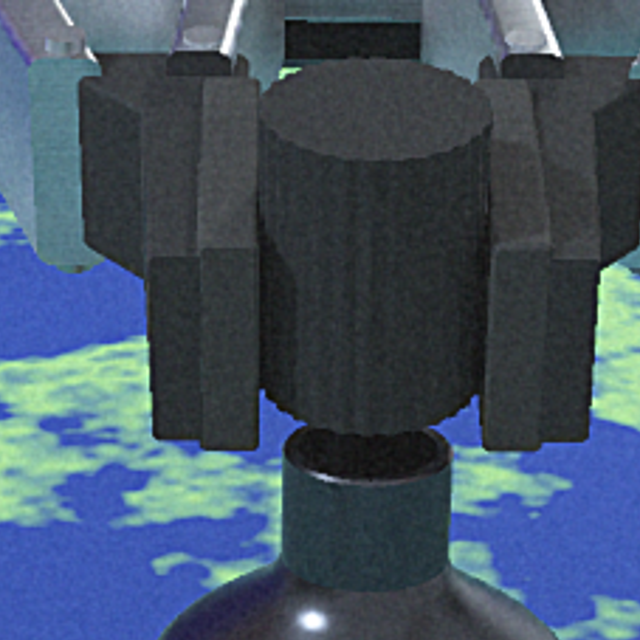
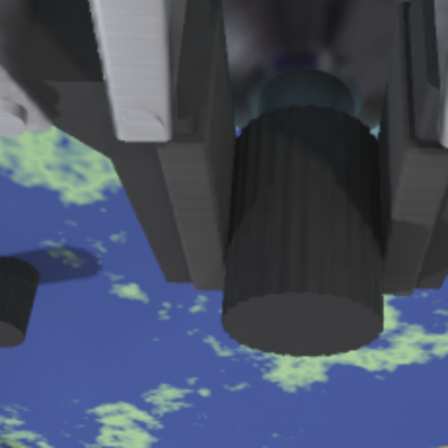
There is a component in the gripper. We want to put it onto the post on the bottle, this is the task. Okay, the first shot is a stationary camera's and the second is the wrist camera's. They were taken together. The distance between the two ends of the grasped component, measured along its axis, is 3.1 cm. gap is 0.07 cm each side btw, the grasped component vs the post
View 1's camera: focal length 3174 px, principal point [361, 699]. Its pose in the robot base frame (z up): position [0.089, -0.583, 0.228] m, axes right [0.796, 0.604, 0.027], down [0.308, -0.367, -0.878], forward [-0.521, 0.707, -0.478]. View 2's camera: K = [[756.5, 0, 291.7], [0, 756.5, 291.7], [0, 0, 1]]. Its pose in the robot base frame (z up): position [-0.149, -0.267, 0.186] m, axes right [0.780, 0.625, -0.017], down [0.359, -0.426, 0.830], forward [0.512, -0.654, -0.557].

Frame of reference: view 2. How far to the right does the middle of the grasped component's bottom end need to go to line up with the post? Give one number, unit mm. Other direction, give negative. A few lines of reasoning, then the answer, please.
Leading end at [306, 152], post at [305, 158]
Gap along the axis ≈ 5.0 mm
Pushed straight on, it lands at [306, 130]
Its miss has a component of 1.5 px to the right
Scale that way ≈ 5.94 px/mm
Offset = 1.5 / 5.94 = 0.3 mm
Answer: -0.3

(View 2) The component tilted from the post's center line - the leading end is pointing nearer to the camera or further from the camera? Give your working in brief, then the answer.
Leading end at [306, 152]
30 mm back along its center line: [302, 322]
If it were straight, that would be at [305, 309]
The difference has a component of 15.0 px further from the camera
At about 3.76 px/mm, that's 15.0 / 3.76 = 4.0 mm
Its tail end leans asin(4.0 / 30) = 8° that way, so its leading end points nearer to the camera
Answer: nearer

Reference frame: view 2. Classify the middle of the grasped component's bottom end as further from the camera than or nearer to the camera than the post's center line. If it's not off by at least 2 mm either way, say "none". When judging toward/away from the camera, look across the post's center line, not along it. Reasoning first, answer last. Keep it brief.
View 2: leading end at [306, 152], post at [305, 158]
View 1: leading end at [369, 377], post at [368, 446]
Let g be the gap along the axis, d the offset away from view 2's camera, and s the offset to the right in view 2
s ≈ 0.3 mm
In view 2 it looks -0.9 mm out along the axis: 0.72 g + 0.69 d = -0.9
In view 1 it looks 7.2 mm out along the axis: 0.91 g - 0.41 d + 0.02 s = 7.2
Solving: g = 5.0 mm, d = -6.5 mm
Answer: nearer

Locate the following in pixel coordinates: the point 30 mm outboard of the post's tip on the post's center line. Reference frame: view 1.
[376, 168]

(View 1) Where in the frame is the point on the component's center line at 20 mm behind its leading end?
[373, 205]

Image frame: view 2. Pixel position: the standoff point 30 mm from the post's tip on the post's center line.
[303, 304]

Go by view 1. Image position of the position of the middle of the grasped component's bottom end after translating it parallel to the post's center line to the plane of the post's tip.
[368, 421]

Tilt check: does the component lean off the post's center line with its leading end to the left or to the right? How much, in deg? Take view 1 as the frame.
0°

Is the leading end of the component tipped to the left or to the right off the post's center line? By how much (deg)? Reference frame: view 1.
0°
